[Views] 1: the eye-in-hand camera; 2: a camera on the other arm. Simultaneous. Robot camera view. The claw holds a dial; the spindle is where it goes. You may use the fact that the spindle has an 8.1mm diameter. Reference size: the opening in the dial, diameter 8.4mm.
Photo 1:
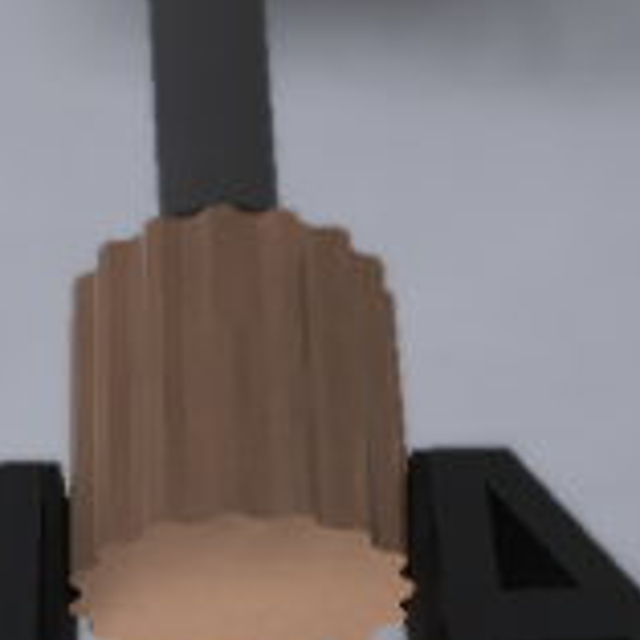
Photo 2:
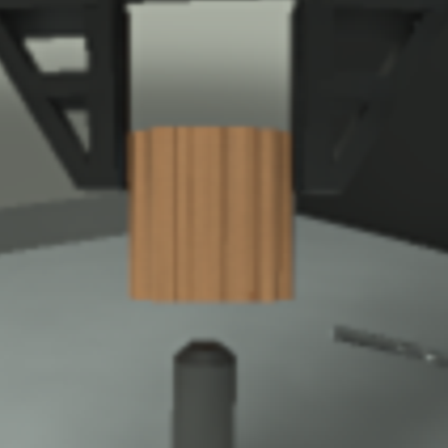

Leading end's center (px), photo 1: x=232, y=308
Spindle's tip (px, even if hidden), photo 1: x=221, y=255
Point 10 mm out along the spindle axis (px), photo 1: x=229, y=396
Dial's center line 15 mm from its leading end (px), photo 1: x=239, y=512
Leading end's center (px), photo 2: x=210, y=297
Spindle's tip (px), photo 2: x=205, y=344
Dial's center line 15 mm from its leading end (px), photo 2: x=211, y=179
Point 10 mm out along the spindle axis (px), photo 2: x=207, y=267
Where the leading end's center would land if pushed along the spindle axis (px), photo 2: x=209, y=337
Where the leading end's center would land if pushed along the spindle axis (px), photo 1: x=227, y=233

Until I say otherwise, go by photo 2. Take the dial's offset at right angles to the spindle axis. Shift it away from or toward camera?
Toward

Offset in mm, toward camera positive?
-3.2 mm

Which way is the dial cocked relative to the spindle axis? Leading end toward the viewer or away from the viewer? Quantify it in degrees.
Toward, 11°

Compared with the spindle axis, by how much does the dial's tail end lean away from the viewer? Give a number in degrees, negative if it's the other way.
+11
